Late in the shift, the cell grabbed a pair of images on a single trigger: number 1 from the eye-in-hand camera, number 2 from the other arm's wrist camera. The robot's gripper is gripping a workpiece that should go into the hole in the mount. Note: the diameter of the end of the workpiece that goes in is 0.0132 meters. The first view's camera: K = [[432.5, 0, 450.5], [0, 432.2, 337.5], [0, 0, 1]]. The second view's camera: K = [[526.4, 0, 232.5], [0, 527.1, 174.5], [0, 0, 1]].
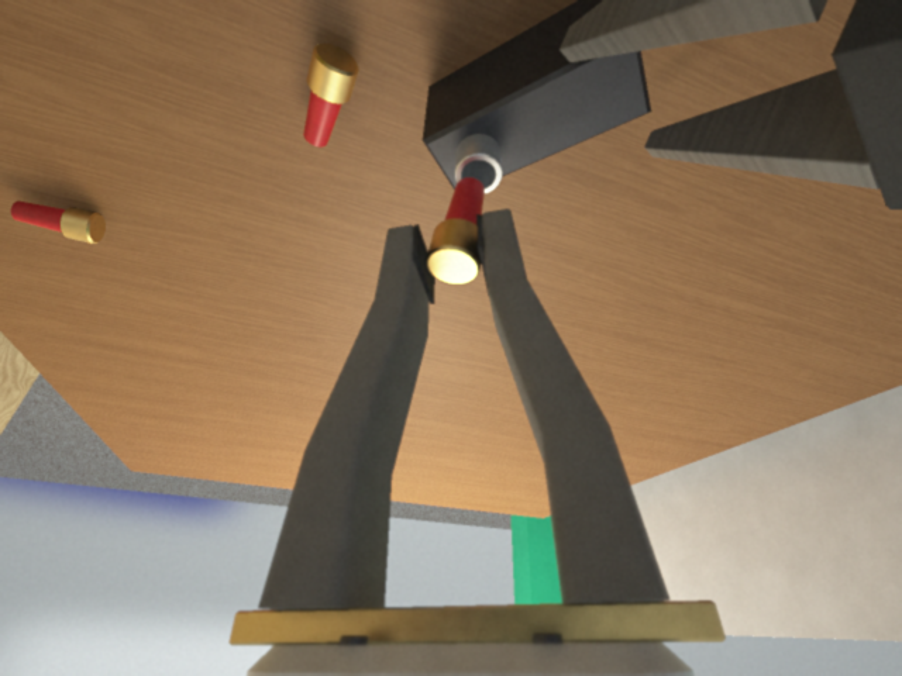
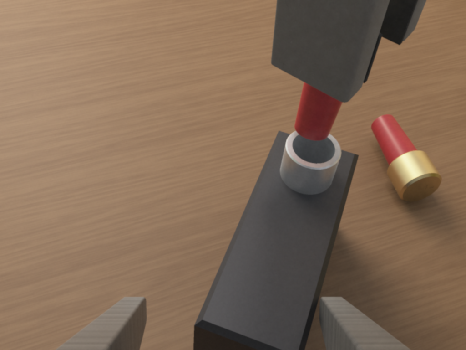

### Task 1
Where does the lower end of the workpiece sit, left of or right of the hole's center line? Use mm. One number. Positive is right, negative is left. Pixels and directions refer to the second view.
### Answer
-2.1

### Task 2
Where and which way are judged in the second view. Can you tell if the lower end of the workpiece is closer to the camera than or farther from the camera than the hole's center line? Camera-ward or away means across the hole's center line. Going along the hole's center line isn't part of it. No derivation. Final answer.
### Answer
farther

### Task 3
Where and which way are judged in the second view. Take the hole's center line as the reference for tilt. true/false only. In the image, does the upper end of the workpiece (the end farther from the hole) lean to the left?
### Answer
false

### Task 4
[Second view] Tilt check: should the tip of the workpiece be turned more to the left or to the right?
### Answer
right

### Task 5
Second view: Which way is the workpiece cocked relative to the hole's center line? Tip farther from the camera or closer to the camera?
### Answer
closer

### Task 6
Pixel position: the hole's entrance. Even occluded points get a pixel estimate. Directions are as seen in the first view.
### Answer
(478, 175)

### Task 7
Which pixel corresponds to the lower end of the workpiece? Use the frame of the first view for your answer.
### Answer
(470, 189)

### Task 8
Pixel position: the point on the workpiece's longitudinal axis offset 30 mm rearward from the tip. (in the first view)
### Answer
(457, 247)

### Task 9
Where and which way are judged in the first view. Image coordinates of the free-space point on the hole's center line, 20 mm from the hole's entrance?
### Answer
(478, 211)

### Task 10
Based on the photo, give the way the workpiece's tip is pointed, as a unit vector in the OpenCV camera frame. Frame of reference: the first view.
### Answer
[0.17, -0.84, 0.51]

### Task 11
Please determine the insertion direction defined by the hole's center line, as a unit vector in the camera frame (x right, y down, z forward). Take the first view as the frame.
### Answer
[0.03, -0.83, 0.55]

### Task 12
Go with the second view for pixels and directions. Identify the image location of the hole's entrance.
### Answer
(313, 147)

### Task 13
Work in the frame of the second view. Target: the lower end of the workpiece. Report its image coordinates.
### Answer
(311, 129)

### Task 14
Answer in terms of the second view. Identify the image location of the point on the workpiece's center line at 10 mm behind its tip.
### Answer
(320, 103)

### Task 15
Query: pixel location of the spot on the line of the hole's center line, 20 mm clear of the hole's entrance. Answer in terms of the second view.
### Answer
(327, 99)

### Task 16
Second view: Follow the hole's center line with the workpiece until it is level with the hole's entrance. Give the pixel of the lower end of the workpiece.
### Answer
(310, 134)

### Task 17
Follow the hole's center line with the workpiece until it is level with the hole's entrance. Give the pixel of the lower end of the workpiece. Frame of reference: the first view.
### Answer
(470, 185)

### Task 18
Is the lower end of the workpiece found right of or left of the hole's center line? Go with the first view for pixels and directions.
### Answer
left

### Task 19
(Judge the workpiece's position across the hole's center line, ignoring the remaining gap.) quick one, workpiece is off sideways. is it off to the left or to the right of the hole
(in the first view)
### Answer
to the left
